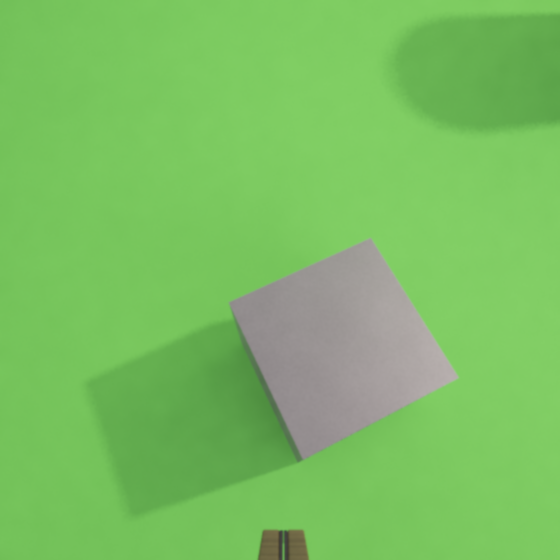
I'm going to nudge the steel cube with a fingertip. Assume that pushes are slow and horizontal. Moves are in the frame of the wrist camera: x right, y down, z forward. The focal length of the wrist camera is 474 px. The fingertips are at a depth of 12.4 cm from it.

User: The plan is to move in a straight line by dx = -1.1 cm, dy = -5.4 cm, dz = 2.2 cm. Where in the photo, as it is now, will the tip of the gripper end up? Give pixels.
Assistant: [245, 328]

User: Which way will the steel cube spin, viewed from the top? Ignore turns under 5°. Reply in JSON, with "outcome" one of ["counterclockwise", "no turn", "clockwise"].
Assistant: {"outcome": "clockwise"}

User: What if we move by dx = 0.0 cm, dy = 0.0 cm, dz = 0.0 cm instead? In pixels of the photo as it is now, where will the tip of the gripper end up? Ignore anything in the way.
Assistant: [284, 545]
